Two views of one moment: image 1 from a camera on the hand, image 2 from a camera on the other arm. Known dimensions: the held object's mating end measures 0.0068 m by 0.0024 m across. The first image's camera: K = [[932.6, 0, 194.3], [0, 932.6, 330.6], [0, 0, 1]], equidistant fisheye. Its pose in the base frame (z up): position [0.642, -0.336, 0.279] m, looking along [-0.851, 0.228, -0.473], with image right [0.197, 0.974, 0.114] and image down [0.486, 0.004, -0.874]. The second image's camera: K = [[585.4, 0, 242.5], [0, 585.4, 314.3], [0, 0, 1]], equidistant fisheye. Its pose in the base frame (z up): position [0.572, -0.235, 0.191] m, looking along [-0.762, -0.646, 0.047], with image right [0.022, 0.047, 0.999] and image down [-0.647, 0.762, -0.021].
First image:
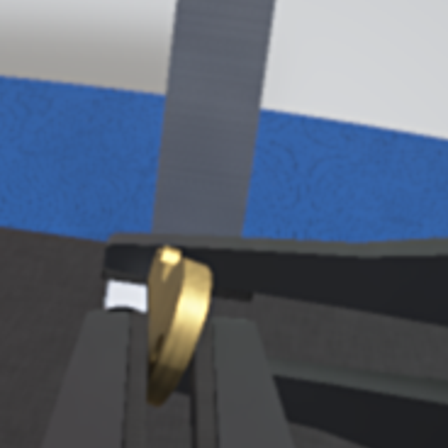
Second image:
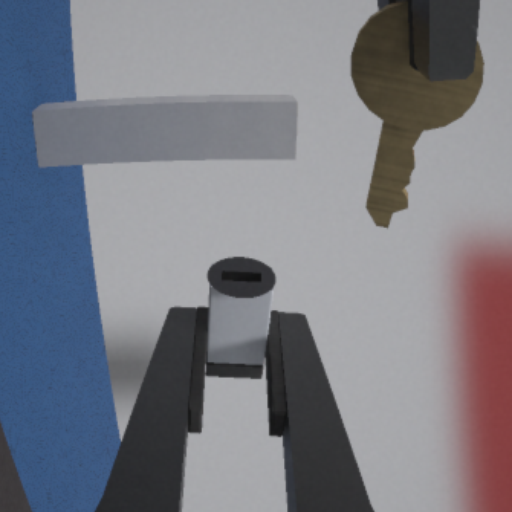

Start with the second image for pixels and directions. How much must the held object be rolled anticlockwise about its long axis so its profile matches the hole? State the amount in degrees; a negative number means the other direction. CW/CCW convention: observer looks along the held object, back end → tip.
+14

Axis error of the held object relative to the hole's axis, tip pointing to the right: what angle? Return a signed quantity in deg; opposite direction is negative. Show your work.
Tip at (382, 223)
20 mm back along its center line: (407, 113)
If it were straight, that would be at (406, 113)
The difference has a component of 0.4 px to the right
At about 6.5 px/mm, that's 0.4 / 6.5 = 0.1 mm
Its back end leans asin(0.1 / 20) = 0° that way
So: 0

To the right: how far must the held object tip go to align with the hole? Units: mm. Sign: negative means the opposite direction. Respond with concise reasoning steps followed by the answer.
Tip at (382, 223), hole at (241, 276)
Gap along the axis ≈ 15.9 mm
Pushed straight in, it lands at (364, 297)
Its miss has a component of 125.1 px to the right
Scale that way ≈ 5.44 px/mm
Offset = 125.1 / 5.44 = 23.0 mm
So: -23.0

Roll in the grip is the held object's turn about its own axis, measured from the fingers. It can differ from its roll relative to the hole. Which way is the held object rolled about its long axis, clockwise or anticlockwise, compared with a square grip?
Clockwise
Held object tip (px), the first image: (163, 256)
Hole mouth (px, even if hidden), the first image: (122, 337)
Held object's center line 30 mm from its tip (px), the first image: (169, 339)
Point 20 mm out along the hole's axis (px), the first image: (119, 390)
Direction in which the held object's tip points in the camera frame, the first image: [-0.06, -0.43, 0.90]
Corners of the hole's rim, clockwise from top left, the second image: (222, 270), (261, 273), (261, 282), (221, 280)
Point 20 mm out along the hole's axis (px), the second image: (249, 180)
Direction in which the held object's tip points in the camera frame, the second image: [-0.07, 0.75, 0.65]
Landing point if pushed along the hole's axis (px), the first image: (162, 224)

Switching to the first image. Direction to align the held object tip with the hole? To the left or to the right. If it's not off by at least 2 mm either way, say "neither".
Left

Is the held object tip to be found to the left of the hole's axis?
No

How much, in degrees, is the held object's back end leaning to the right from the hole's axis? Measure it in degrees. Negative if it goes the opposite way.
+1
